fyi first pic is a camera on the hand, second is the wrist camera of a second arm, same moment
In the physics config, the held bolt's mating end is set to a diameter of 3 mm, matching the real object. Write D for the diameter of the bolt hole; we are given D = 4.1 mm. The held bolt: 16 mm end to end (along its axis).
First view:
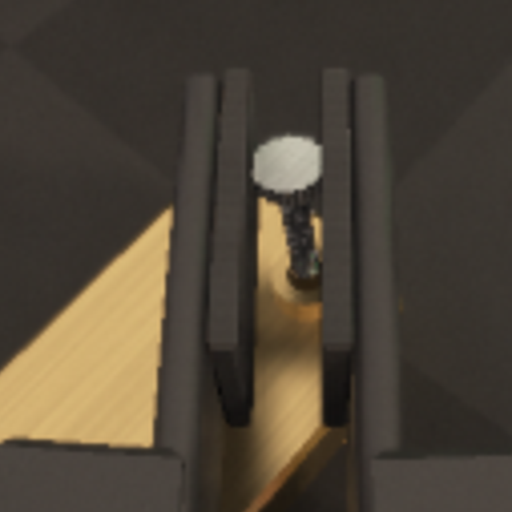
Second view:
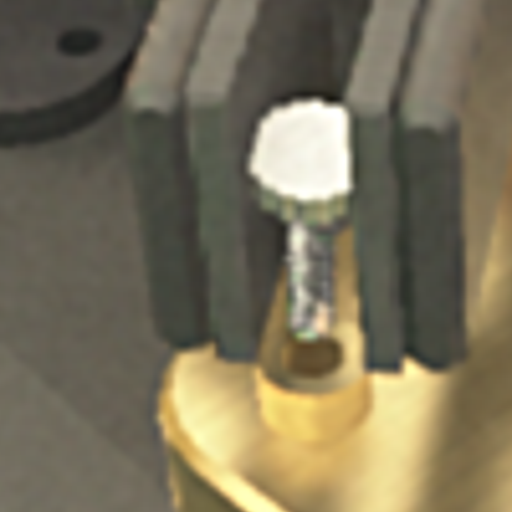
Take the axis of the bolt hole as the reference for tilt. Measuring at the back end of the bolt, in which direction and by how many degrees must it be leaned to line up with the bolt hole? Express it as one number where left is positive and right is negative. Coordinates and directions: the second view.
+3°
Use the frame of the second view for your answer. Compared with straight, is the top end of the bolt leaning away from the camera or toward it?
Toward
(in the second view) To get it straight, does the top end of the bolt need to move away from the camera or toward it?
Away
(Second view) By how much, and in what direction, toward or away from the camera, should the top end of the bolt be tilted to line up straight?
11° away from the camera
